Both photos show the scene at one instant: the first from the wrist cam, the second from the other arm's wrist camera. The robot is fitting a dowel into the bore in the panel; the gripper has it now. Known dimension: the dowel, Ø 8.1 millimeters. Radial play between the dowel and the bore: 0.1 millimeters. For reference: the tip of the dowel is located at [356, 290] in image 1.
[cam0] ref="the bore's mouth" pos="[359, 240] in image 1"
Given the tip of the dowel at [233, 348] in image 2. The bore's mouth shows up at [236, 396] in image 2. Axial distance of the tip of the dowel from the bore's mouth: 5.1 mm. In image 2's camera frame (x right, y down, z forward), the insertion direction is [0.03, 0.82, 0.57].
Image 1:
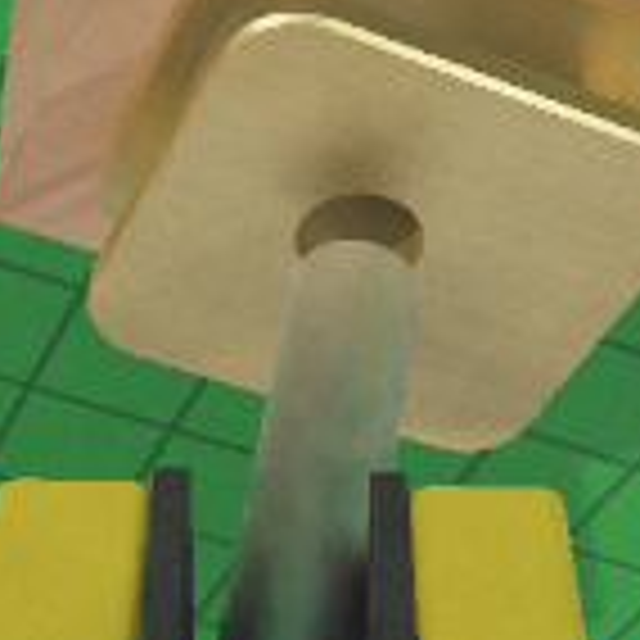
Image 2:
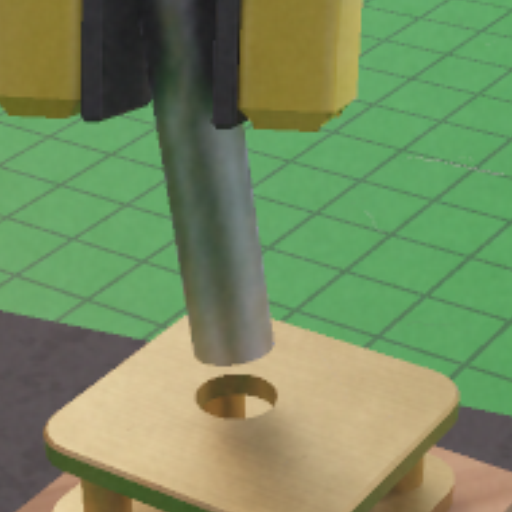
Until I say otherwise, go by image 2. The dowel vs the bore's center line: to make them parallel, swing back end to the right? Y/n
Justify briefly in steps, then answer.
Tip at [233, 348]
30 mm back along its center line: [188, 51]
If it were straight, that would be at [227, 61]
The difference has a component of 38.6 px to the left
At about 11.1 px/mm, that's 38.6 / 11.1 = 3.5 mm
Its back end leans asin(3.5 / 30) = 7° that way, so its tip points to the right
Final answer: Yes

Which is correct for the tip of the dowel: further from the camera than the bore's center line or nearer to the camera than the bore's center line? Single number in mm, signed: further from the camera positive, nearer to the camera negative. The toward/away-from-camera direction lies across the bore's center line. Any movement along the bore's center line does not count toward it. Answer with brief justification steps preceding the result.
Image 2: tip at [233, 348], bore at [236, 396]
Image 1: tip at [356, 290], bore at [359, 240]
Let g be the gap along the axis, d the offset away from image 2's camera, and s the offset to the right in image 2
s ≈ -0.1 mm
In image 2 it looks 4.8 mm out along the axis: 0.84 g + 0.55 d = 4.8
In image 1 it looks 3.0 mm out along the axis: 0.72 g - 0.68 d - 0.1 s = 3.0
Solving: g = 5.1 mm, d = 1.0 mm
Final answer: 1.0

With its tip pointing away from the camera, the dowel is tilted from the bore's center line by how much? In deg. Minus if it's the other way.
-7

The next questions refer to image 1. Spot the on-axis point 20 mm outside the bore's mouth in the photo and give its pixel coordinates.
[362, 491]

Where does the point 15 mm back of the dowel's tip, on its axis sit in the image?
[324, 465]

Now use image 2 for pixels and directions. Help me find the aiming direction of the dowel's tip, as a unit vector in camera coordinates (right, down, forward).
[0.14, 0.87, 0.46]

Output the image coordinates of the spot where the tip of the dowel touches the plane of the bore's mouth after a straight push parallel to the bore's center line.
[235, 390]

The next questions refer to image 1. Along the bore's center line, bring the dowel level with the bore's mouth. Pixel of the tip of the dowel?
[355, 230]

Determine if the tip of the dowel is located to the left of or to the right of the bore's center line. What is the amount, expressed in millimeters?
Left, 0.3 mm
